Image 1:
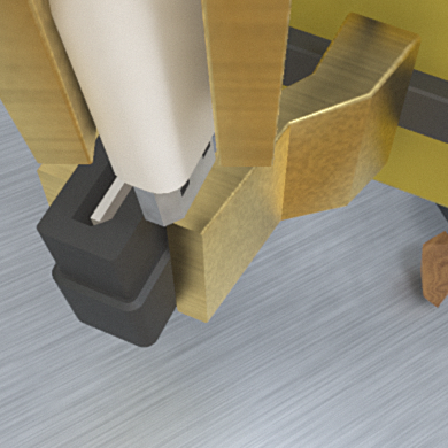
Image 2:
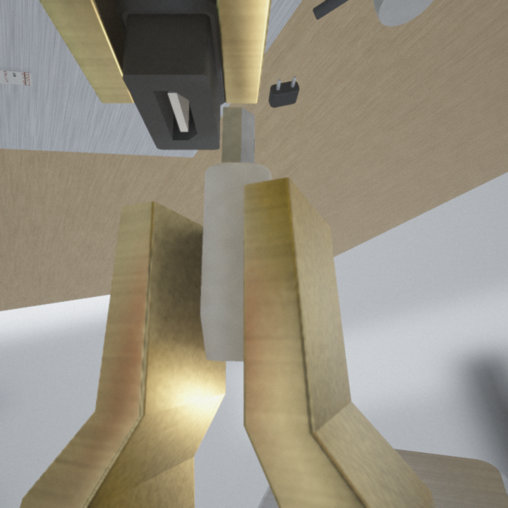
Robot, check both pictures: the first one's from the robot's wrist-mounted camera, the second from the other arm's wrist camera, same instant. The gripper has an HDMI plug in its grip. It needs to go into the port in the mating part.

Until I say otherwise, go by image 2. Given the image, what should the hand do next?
Tilt the HDMI plug's rear end 2.5° toward the camera, pivoting on its tip. Shift the HDMI plug 10.2 mm left and 3.2 mm away from the camera. Then push it straight in.
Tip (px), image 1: (184, 184)
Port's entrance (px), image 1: (113, 184)
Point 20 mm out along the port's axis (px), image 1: (69, 57)
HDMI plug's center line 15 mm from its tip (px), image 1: (162, 93)
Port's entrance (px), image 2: (178, 118)
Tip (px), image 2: (240, 130)
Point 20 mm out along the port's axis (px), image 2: (173, 233)
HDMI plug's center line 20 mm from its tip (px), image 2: (238, 252)
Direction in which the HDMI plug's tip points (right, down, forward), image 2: [0.01, -0.99, 0.16]
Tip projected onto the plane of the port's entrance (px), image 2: (240, 111)
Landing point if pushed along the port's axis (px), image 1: (188, 200)

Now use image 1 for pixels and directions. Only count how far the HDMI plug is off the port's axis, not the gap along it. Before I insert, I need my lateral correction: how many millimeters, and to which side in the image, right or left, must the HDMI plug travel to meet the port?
9.3 mm, left

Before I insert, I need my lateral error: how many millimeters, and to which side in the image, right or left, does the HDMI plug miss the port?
9.3 mm, right
